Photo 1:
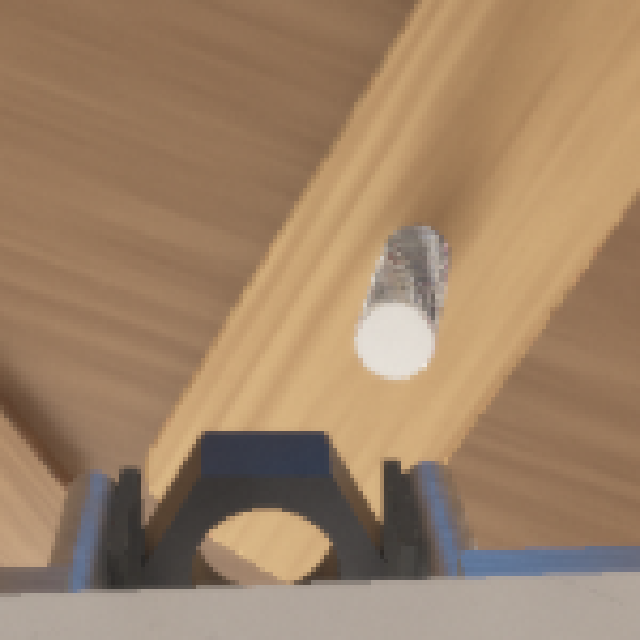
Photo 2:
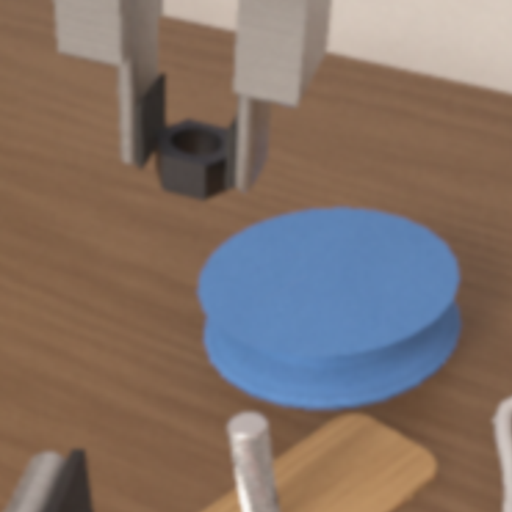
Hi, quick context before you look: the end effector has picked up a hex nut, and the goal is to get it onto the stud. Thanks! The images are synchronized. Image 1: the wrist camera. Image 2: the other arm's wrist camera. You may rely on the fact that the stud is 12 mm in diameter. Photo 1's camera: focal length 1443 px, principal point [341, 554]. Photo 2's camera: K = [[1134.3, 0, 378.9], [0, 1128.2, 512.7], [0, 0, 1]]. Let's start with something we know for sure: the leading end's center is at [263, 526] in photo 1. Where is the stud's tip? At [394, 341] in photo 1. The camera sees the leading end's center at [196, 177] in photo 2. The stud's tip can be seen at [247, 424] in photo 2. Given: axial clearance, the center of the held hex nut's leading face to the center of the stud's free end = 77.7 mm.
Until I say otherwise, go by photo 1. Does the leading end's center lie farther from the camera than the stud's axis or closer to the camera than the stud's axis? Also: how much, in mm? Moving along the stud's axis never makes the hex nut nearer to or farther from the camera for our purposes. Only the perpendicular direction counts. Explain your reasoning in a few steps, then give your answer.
Photo 1: leading end at [263, 526], stud at [394, 341]
Photo 2: leading end at [196, 177], stud at [247, 424]
Let g be the gap along the axis, d the offset away from photo 1's camera, and s the offset to the right in photo 1
s ≈ -7.9 mm
In photo 1 it looks 19.4 mm out along the axis: 0.32 g + 0.95 d + 0.06 s = 19.4
In photo 2 it looks 64.8 mm out along the axis: 0.76 g - 0.51 d - 0.4 s = 64.8
Solving: g = 77.6 mm, d = -5.2 mm
Answer: Closer, 5.2 mm
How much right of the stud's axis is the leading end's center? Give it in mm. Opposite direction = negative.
-7.9
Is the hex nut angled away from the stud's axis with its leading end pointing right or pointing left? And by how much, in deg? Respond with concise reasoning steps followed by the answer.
Leading end at [263, 526]
10 mm back along its center line: [265, 576]
If it were straight, that would be at [245, 575]
The difference has a component of 19.6 px right
At about 11.52 px/mm, that's 19.6 / 11.52 = 1.7 mm
Its back end leans asin(1.7 / 10) = 10° that way, so its leading end points left
Answer: Left, 10°
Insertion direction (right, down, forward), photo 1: [0.11, -0.44, 0.89]
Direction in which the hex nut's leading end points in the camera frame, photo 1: [-0.06, -0.45, 0.89]
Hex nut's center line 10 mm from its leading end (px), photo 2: [196, 142]
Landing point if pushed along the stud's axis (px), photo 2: [234, 407]
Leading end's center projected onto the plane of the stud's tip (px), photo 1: [351, 291]
